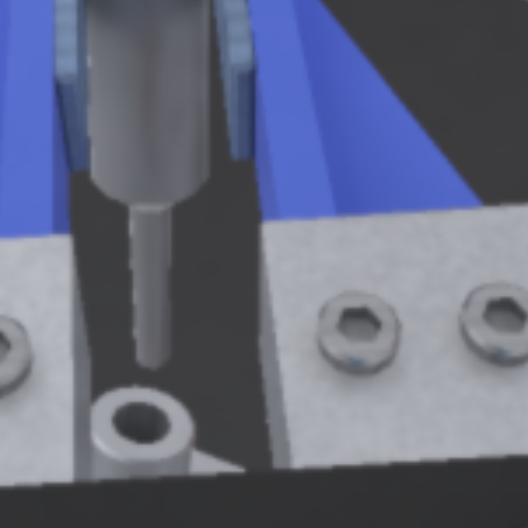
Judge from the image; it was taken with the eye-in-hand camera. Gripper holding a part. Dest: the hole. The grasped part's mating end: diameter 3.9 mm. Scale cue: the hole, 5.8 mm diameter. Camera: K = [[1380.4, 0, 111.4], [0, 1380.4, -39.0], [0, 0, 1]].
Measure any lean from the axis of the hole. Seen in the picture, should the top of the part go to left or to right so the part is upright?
right
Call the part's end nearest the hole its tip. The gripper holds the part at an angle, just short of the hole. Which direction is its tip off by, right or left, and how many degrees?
Right, 7 degrees
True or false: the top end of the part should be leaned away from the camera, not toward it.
True
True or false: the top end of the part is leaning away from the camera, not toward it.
False
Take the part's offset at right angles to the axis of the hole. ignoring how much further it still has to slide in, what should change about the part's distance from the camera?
make it farther
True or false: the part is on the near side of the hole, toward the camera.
True
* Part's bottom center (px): (152, 356)
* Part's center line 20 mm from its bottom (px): (149, 179)
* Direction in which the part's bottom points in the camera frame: [0.03, 0.91, 0.42]
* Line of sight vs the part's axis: 49°
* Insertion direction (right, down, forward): [-0.11, 0.91, 0.41]
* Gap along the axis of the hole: 9.9 mm
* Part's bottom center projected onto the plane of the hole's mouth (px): (140, 437)
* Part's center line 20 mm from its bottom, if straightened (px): (179, 178)
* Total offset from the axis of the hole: 2.0 mm
